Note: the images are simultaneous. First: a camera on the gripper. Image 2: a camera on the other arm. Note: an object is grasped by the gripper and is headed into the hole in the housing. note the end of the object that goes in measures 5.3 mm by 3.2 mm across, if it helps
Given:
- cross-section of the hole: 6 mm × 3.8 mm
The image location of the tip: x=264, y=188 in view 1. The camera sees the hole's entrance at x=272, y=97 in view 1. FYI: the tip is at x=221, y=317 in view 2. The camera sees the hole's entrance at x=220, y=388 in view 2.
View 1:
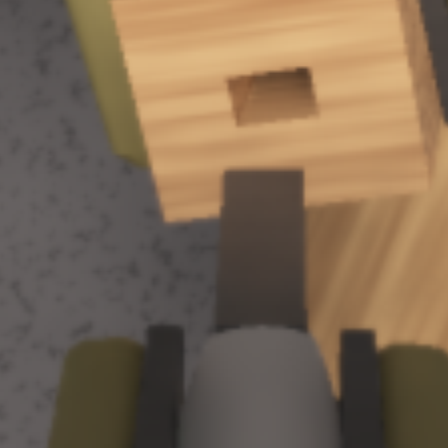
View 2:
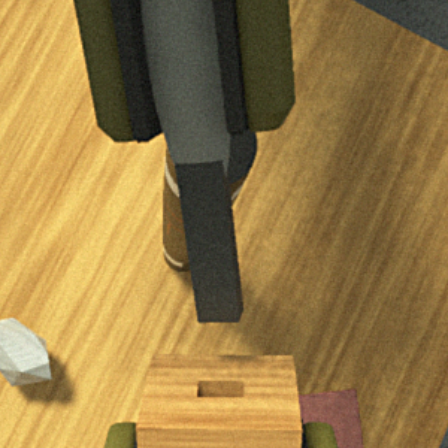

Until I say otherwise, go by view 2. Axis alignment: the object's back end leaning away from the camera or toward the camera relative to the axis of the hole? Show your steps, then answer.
If it were straight, the object would be seen about 63° from end-on
It's seen about 66° from end-on
Its back end leans 66 - 63 = 3° away from the camera, so its tip points toward the camera
=> away
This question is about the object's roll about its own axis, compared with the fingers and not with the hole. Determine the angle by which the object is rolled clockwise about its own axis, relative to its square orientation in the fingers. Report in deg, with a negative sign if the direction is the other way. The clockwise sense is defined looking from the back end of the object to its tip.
-3
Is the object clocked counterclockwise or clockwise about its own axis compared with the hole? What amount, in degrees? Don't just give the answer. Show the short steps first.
Across its tip, its midline runs from x=200, y=318 to x=241, y=317
Matched to the hole, that would run from x=200, y=319 to x=242, y=315
So it's rolled about 10° clockwise
=> 10° clockwise
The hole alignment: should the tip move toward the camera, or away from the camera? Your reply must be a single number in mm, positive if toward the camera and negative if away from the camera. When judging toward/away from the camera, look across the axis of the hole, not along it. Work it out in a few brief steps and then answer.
View 2: tip at x=221, y=317, hole at x=220, y=388
View 1: tip at x=264, y=188, hole at x=272, y=97
Let g be the gap along the axis, d the offset away from view 2's camera, and s the offset to the right in view 2
s ≈ 0.0 mm
In view 2 it looks 9.0 mm out along the axis: 0.84 g + 0.54 d = 9.0
In view 1 it looks 6.0 mm out along the axis: 0.42 g + 0.79 d + 0.45 s = 6.0
Solving: g = 8.9 mm, d = 2.9 mm
=> 2.9
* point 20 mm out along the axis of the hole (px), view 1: x=229, y=227
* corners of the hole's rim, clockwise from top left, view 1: x=225, y=77, x=309, y=66, x=319, y=116, x=236, y=127
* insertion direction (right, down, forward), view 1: [0.14, -0.44, 0.88]
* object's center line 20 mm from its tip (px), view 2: x=200, y=155
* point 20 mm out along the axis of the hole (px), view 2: x=220, y=241
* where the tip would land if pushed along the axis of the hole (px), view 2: x=221, y=377
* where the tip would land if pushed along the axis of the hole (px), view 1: x=281, y=134
